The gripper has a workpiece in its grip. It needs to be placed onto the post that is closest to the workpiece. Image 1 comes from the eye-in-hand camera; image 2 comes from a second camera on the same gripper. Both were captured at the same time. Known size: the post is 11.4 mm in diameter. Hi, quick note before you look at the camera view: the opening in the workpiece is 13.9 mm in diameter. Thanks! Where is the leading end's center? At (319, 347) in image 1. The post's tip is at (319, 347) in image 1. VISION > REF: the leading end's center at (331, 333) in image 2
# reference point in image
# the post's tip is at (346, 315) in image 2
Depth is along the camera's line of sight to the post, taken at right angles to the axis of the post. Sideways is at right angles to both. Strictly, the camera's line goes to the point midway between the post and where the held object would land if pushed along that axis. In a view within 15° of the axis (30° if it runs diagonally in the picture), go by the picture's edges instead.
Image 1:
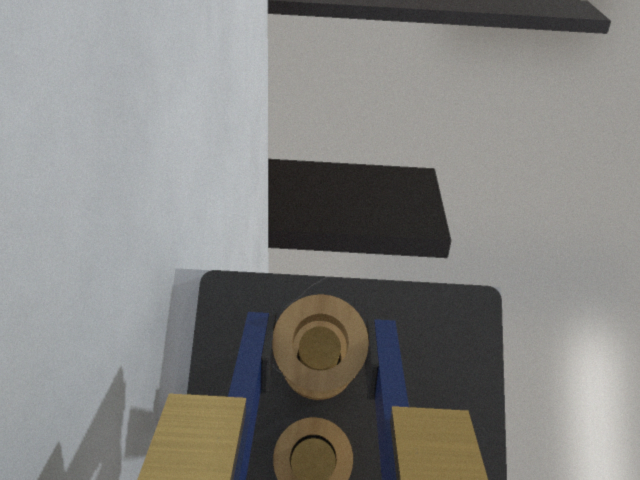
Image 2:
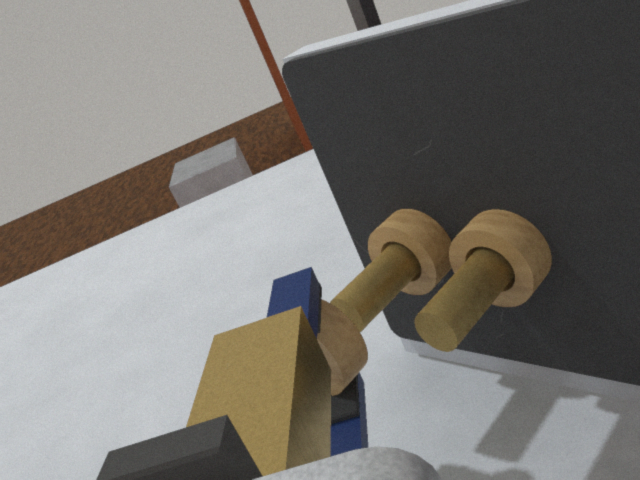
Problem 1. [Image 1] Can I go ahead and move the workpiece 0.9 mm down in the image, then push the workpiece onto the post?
Not yet. That move goes the wrong way. Shift the workpiece 0.9 mm up in the image. Then guide it straight on.
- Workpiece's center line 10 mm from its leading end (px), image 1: (320, 341)
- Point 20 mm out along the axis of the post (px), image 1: (320, 336)
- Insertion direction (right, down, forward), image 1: [-0.02, 0.30, 0.95]
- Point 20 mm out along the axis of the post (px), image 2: (296, 365)
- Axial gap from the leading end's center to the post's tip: 7.0 mm
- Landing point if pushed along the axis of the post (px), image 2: (348, 316)
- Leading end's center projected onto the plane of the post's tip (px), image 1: (319, 350)
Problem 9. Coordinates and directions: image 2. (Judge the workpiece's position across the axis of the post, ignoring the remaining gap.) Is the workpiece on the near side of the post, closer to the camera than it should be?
Yes
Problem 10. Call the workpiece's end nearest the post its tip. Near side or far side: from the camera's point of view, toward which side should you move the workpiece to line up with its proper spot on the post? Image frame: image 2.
Far side
